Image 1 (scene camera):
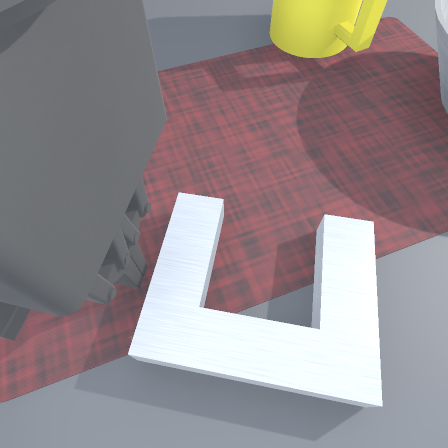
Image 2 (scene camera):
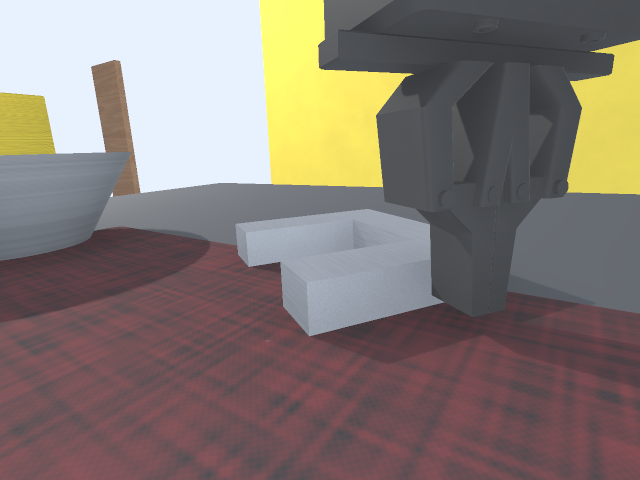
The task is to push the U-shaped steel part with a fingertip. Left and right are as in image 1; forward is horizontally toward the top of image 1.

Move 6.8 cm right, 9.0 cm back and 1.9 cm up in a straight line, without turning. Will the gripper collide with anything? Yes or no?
Yes
